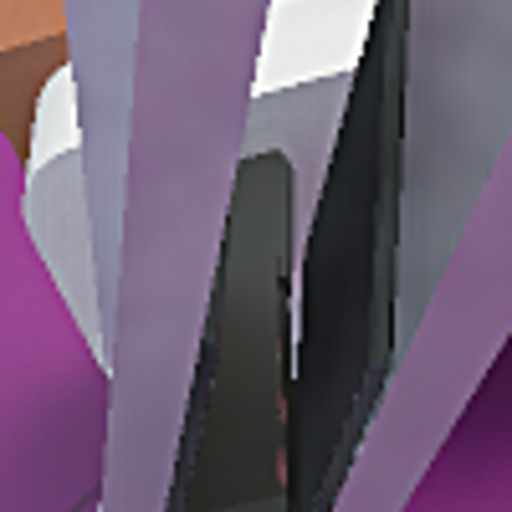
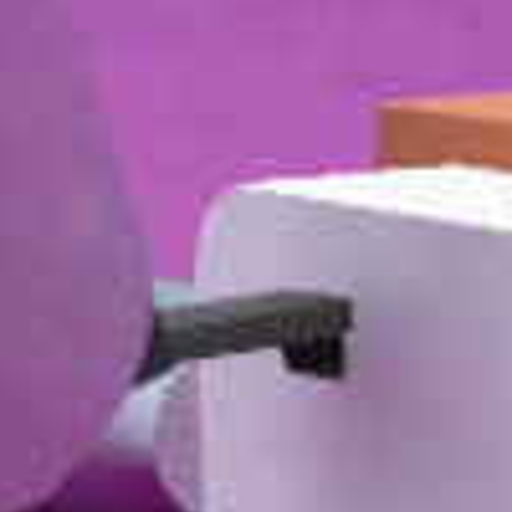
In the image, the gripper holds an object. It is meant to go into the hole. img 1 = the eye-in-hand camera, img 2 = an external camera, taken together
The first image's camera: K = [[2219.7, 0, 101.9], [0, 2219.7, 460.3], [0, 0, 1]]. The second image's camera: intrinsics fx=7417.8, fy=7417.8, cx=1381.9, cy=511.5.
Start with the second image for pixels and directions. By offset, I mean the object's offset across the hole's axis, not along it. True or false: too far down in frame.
False
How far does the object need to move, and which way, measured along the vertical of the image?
1.6 mm toward the bottom
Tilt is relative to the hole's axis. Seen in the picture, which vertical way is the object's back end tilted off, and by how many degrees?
Down, 3.1°
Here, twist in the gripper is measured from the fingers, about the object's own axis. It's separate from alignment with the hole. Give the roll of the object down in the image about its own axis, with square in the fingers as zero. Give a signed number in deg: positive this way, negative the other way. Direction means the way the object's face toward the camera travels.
-26.7
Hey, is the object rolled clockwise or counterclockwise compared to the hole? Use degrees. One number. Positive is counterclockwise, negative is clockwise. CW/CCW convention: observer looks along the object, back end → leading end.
0.9
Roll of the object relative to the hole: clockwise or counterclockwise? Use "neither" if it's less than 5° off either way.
neither
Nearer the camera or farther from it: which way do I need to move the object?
Farther from it.
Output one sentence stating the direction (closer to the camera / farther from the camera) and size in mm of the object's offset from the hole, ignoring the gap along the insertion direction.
The object is 4.3 mm closer to the camera.
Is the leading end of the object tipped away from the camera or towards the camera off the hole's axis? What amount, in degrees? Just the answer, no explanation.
towards, 1.8°
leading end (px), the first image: (250, 164)
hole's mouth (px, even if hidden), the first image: (202, 196)
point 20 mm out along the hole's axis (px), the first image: (190, 406)
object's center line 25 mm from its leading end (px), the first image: (239, 455)
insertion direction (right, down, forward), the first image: [0.07, -0.71, 0.70]
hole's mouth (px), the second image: (313, 349)
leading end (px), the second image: (332, 309)
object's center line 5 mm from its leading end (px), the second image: (221, 327)
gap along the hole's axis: 0.9 mm
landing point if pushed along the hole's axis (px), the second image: (351, 308)
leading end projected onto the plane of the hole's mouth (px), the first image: (250, 156)
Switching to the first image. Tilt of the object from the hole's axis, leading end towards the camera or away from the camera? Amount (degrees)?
towards, 3.6°
